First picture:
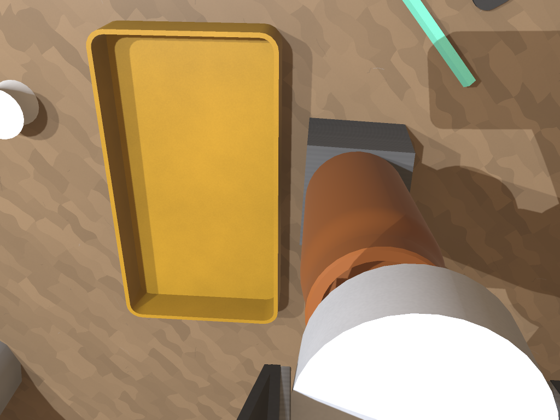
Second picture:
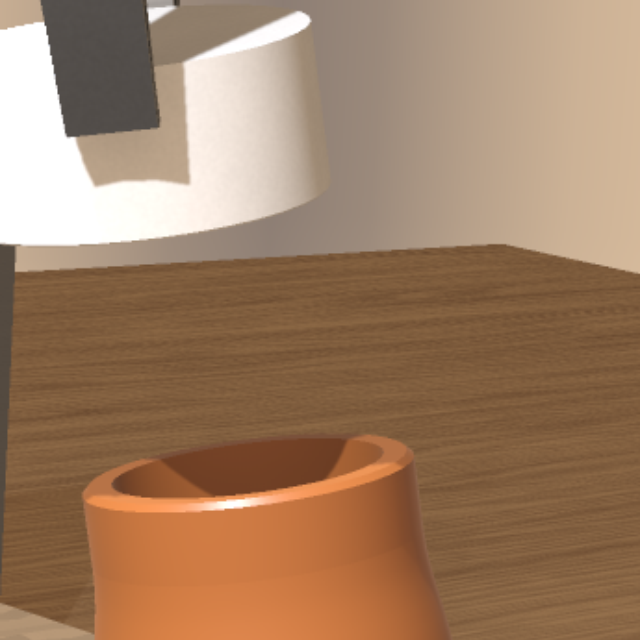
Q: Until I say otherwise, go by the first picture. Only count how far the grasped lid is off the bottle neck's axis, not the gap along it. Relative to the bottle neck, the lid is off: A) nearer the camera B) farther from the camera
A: A
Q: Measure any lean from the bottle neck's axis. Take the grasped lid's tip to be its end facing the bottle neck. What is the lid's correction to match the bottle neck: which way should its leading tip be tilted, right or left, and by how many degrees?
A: Left, 4 degrees
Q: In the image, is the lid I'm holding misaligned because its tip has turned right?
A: Yes
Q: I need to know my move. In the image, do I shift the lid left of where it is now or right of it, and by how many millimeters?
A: Left of it, 4.4 mm
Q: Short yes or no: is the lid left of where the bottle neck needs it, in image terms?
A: No
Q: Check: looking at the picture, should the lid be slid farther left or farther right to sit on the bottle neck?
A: Farther left
